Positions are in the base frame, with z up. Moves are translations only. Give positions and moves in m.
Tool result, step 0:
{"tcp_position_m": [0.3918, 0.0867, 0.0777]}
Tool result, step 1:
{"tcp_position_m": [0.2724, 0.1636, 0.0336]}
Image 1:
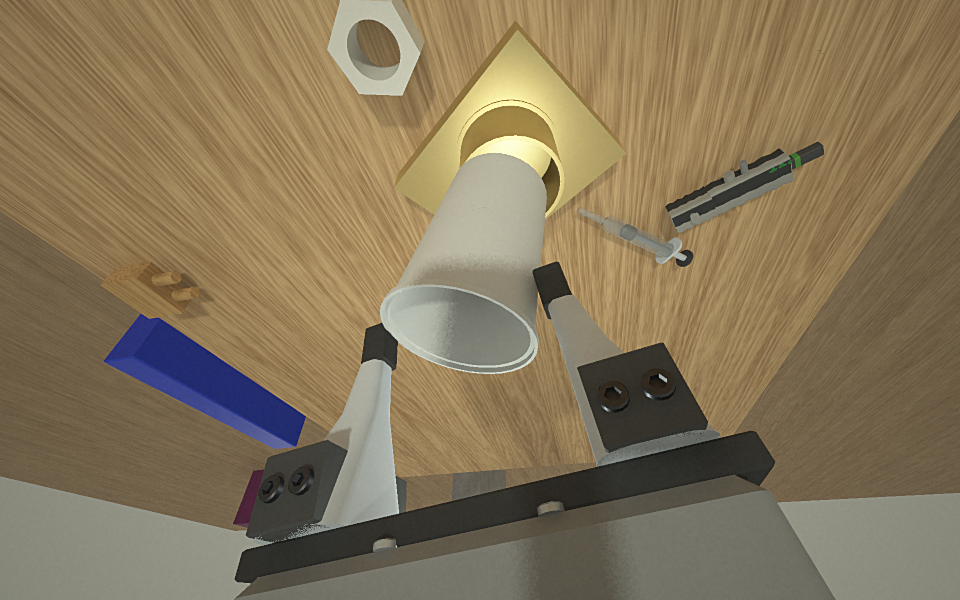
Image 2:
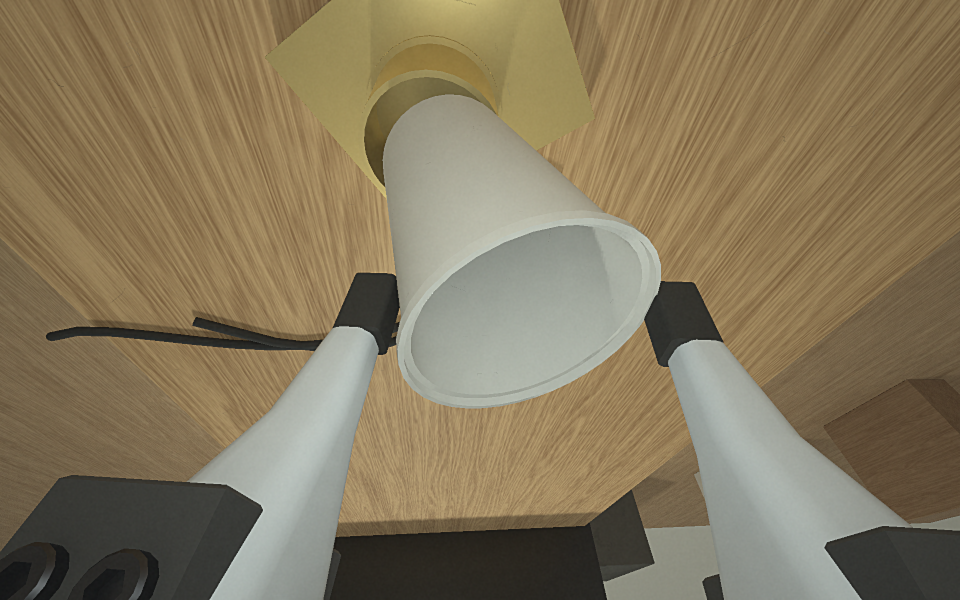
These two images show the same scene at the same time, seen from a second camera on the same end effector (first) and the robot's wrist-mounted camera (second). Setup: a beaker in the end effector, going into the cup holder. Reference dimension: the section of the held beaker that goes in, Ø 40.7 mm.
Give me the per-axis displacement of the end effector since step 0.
[-0.1194, 0.0769, -0.0441]
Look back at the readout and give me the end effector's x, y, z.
[0.2724, 0.1636, 0.0336]
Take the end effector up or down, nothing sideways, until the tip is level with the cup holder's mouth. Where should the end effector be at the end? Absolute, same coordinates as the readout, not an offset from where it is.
[0.2724, 0.1636, 0.0276]
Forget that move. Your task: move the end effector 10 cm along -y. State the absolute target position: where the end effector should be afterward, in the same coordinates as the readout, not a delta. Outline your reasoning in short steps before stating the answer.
Now at [0.2724, 0.1636, 0.0336]
Move by [0.0000, -0.1000, 0.0000]
x: 0.2724 + 0.0000 = 0.2724
y: 0.1636 - 0.1000 = 0.0636
z: 0.0336 + 0.0000 = 0.0336
=> [0.2724, 0.0636, 0.0336]
